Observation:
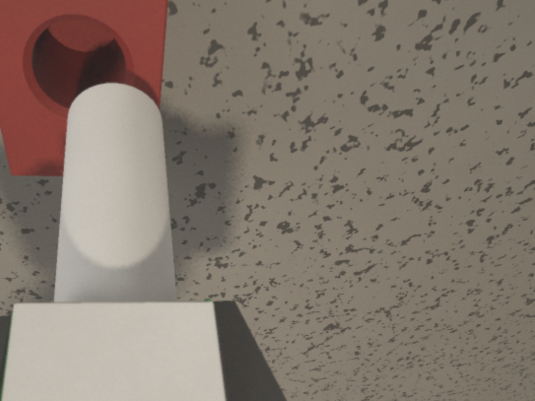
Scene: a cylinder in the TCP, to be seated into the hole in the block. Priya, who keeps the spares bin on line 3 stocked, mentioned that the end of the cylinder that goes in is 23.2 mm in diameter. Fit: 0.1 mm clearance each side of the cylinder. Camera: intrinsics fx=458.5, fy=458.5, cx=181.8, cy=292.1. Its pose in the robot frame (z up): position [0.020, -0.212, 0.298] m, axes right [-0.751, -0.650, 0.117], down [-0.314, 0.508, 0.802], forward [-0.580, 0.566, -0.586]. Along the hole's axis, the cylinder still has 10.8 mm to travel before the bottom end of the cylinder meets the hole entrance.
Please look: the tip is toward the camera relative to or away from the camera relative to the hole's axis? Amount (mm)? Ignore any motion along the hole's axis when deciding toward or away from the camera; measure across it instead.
Away, 6.0 mm
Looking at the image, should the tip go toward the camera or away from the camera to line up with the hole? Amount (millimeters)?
Toward, 6.0 mm
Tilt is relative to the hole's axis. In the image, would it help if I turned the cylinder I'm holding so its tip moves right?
No
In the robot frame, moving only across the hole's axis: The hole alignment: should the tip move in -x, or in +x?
+x
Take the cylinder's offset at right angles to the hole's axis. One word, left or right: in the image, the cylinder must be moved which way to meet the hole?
left
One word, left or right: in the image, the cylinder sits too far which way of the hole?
right
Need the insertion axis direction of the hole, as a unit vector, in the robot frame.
[0.00, 0.00, -1.00]
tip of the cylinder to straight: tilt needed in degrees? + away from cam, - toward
+6°
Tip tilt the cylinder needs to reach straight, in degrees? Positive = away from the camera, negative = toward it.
+6°
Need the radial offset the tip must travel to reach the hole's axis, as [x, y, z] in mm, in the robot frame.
[10.5, -0.3, 0.0]
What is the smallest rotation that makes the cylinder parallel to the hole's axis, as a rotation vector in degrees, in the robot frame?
[6, 2, 0]
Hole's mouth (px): (80, 73)
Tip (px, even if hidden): (115, 121)
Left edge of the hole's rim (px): (31, 69)
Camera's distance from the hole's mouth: 13.0 cm
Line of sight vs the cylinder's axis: 39°
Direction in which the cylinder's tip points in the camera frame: [-0.08, -0.86, 0.51]
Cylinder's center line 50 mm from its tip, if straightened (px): (124, 276)
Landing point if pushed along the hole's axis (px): (114, 97)
